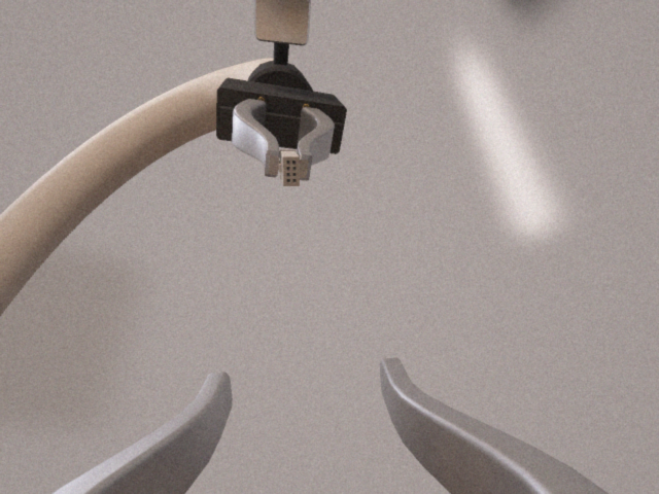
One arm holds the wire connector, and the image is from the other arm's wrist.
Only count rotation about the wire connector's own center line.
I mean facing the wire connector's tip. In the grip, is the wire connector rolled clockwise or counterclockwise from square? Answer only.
Counterclockwise
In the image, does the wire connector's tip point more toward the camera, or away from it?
Toward
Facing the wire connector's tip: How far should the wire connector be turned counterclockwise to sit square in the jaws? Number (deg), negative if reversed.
-7
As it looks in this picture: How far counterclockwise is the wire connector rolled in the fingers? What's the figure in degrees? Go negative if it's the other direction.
7
